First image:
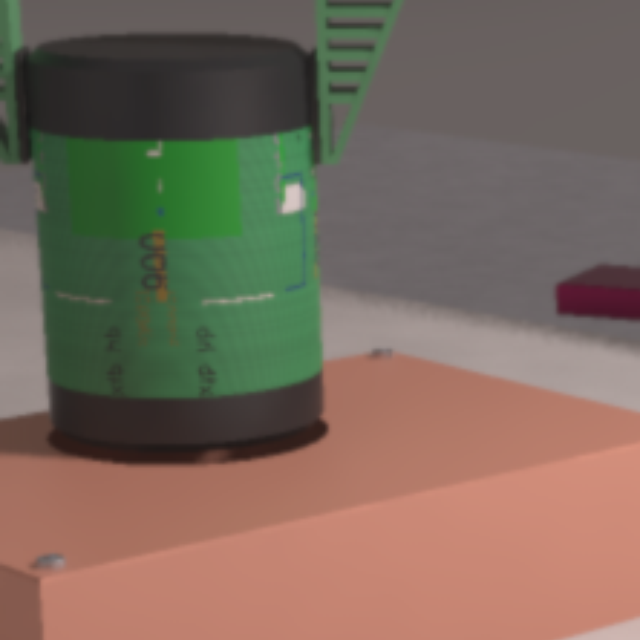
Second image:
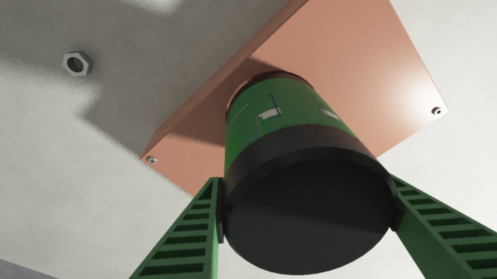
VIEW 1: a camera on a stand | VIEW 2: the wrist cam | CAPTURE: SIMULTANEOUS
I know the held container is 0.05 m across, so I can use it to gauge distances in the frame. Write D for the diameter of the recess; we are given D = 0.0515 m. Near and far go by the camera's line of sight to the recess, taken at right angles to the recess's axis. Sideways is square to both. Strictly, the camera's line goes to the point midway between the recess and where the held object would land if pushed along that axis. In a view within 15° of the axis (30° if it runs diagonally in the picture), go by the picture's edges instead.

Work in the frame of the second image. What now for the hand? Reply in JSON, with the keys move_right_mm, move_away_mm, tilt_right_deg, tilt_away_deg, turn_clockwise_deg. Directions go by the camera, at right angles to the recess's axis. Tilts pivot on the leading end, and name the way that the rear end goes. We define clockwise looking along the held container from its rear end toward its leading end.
{"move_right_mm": -0.2, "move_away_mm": 0.5, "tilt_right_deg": 0, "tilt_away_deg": 0, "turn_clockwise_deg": 0}
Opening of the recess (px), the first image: [189, 432]
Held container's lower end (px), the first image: [189, 423]
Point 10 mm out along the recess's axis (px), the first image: [186, 380]
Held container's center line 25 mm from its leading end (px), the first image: [182, 292]
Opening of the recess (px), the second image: [273, 118]
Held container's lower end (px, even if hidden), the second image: [273, 118]
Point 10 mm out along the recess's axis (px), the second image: [276, 127]
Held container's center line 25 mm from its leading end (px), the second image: [282, 143]
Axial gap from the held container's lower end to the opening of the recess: 1.5 mm
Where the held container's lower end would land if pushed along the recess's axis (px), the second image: [273, 117]
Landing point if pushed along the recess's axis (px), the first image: [189, 431]
